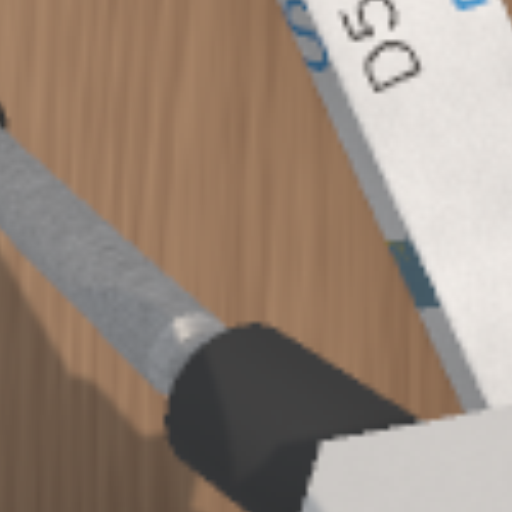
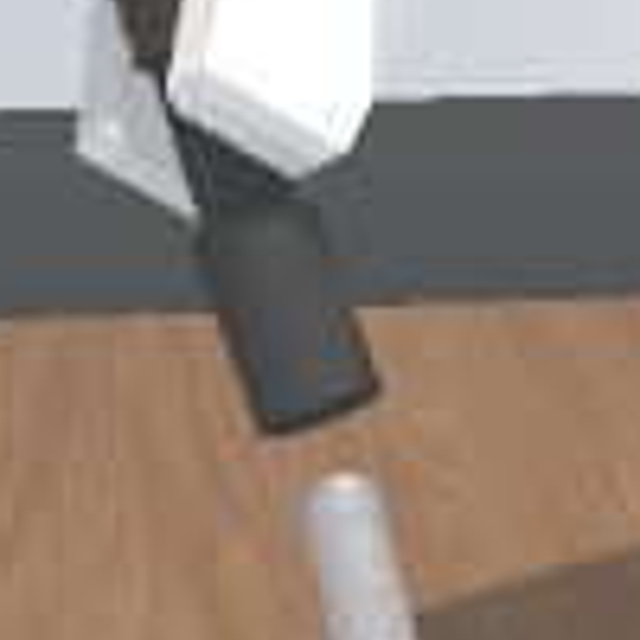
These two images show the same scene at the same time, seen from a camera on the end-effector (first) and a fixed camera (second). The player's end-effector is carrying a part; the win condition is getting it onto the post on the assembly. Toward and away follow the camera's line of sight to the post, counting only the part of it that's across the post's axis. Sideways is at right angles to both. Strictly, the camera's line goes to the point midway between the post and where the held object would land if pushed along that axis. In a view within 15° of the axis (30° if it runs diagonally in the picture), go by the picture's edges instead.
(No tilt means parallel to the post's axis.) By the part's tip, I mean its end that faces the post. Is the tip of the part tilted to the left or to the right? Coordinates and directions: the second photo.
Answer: The tip is tilted to the right.
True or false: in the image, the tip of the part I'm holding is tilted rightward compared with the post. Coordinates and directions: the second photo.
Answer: True
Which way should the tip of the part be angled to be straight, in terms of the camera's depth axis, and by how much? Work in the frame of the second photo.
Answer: Toward the camera, 2°
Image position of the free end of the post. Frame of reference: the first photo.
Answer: (196, 362)
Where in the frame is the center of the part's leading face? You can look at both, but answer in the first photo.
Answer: (232, 397)
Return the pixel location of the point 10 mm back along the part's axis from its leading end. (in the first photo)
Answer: (304, 448)
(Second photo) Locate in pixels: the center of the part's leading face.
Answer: (321, 415)
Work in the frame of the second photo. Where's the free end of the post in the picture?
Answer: (336, 480)
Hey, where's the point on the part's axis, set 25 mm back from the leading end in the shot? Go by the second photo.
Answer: (239, 188)
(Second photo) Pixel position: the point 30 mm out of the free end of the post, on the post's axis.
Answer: (268, 200)
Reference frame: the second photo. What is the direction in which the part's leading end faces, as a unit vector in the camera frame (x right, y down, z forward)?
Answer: [0.34, 0.94, 0.01]
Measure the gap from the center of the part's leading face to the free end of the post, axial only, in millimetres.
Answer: 7 mm
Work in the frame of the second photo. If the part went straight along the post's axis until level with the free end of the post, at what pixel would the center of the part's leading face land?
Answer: (336, 480)
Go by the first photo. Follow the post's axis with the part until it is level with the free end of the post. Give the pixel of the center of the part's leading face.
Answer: (195, 363)
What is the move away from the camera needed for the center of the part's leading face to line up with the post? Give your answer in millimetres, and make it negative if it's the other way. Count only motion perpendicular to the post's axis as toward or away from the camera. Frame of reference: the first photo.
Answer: 0
